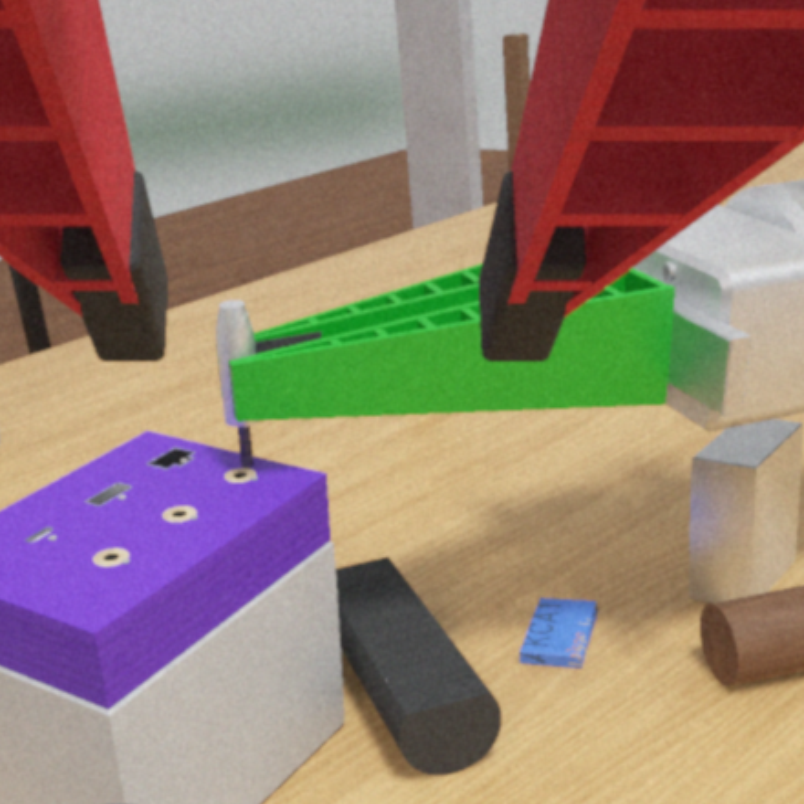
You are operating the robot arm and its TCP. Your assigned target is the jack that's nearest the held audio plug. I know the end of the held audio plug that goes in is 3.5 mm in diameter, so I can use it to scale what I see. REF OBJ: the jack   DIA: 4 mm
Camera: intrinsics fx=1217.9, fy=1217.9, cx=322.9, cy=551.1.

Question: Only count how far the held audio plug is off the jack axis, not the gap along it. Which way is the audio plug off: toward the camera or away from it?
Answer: Away from the camera, 1.9 mm.
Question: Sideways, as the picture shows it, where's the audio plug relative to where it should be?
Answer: Too far right
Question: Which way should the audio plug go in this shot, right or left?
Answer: It should go left.
